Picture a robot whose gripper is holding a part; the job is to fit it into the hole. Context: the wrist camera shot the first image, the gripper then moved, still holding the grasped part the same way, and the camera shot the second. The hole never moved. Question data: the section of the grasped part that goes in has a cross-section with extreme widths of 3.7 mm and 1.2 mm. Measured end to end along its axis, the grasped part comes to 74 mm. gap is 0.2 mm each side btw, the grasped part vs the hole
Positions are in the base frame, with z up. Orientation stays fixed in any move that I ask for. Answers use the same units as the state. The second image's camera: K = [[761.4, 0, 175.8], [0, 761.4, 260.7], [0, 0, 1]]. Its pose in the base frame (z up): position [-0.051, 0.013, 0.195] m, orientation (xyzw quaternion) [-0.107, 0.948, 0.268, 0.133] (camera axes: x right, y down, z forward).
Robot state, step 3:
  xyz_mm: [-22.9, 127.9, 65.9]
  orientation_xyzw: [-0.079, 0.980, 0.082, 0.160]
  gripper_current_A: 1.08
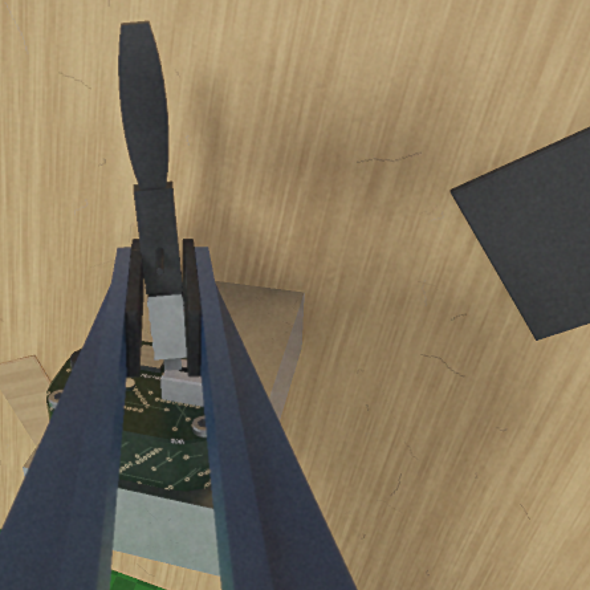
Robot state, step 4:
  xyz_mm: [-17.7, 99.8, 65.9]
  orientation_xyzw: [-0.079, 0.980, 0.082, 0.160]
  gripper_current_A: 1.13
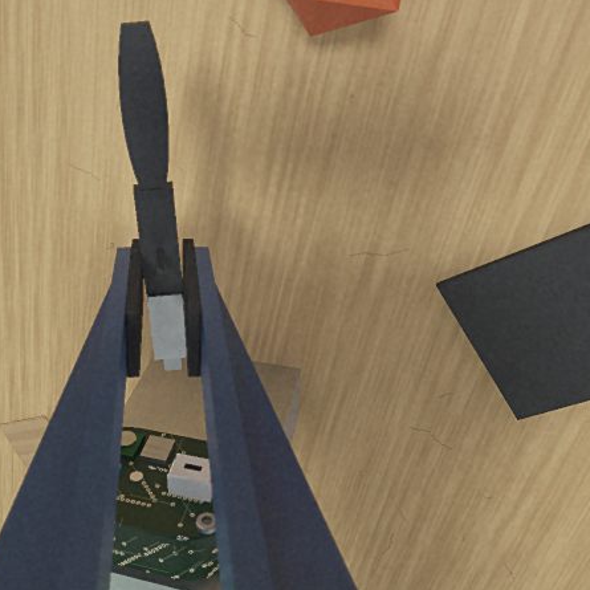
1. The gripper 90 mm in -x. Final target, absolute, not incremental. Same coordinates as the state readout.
[-107.7, 99.8, 65.9]
